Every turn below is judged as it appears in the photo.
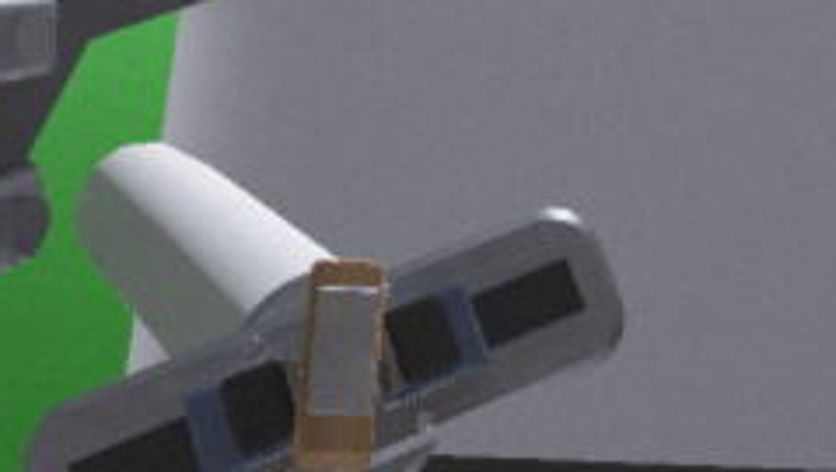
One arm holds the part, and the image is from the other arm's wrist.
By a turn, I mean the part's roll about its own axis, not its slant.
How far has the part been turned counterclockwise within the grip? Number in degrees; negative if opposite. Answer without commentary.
-24
